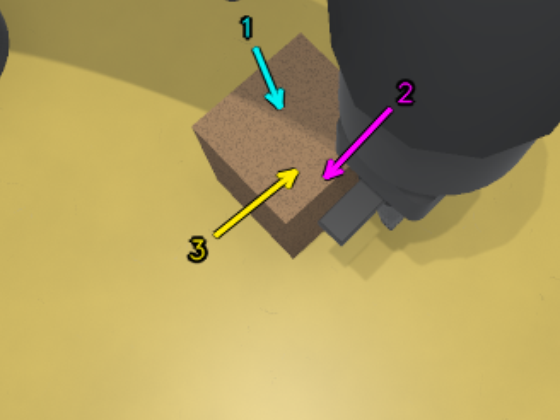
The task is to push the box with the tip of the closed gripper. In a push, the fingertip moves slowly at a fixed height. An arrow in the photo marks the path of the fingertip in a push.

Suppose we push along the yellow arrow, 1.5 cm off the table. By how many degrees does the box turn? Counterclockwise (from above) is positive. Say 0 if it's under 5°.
0
